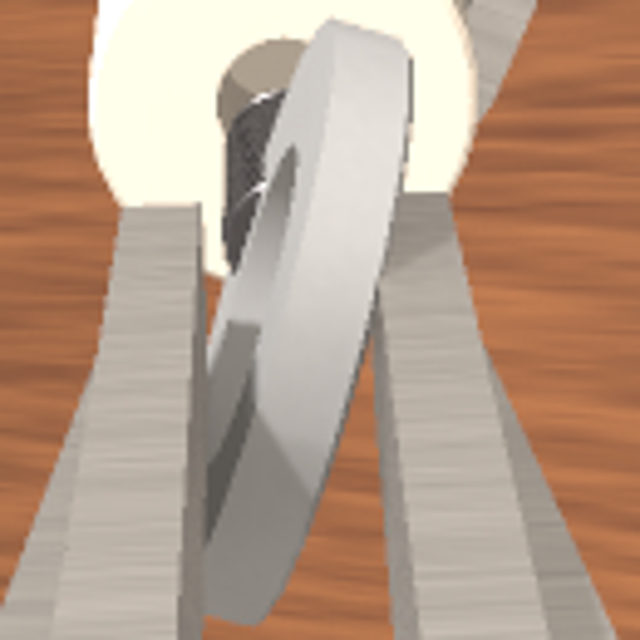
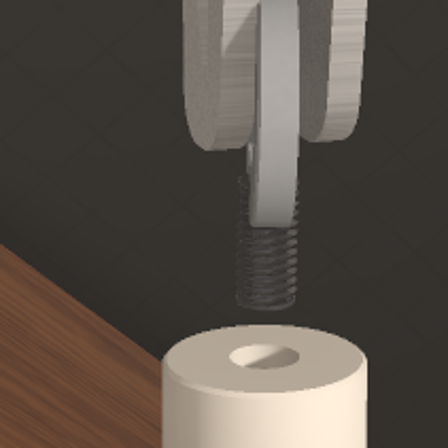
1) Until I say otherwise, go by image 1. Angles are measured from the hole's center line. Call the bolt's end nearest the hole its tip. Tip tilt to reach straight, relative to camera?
4° toward the camera.
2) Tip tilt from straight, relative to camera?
4° away from the camera.
